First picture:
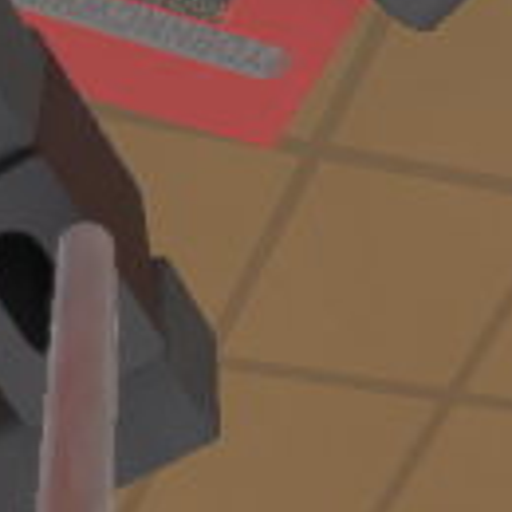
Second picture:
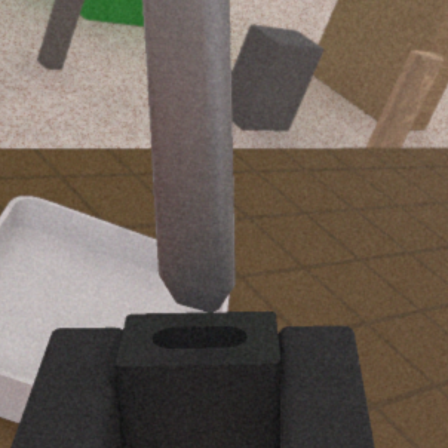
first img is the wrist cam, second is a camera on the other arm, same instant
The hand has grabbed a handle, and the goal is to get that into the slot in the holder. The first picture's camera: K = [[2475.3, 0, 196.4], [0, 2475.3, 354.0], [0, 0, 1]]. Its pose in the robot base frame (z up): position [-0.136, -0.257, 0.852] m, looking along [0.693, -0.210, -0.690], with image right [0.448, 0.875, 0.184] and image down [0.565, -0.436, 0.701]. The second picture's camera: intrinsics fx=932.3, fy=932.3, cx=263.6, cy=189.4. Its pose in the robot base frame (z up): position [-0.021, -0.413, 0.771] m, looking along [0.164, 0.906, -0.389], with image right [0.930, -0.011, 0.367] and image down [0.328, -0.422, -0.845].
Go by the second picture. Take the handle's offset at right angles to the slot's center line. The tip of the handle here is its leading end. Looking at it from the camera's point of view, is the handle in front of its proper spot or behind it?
behind
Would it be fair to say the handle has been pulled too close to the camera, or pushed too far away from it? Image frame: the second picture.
pushed
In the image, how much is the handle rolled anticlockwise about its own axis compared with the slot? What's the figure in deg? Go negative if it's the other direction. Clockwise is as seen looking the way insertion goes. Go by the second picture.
-29
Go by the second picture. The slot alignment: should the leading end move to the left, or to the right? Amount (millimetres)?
Right, 0.2 mm
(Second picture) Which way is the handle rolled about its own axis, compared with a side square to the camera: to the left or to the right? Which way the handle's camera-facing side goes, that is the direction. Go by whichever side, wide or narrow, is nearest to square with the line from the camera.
Left
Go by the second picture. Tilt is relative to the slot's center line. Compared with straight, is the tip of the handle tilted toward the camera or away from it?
The tip is tilted 4° away from the camera.
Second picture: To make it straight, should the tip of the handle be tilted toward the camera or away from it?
The tip should be tilted 4° toward the camera.
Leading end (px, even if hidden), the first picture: (89, 267)
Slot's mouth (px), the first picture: (34, 294)
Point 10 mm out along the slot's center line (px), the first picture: (35, 342)
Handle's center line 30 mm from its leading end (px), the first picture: (80, 437)
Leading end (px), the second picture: (197, 303)
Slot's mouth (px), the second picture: (199, 337)
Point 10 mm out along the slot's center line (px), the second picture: (197, 268)
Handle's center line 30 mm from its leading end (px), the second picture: (189, 94)
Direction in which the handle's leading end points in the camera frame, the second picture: [0.00, 0.91, 0.41]
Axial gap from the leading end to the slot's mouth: 2.1 mm
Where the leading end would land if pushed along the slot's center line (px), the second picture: (198, 317)
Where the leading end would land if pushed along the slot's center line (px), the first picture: (88, 257)
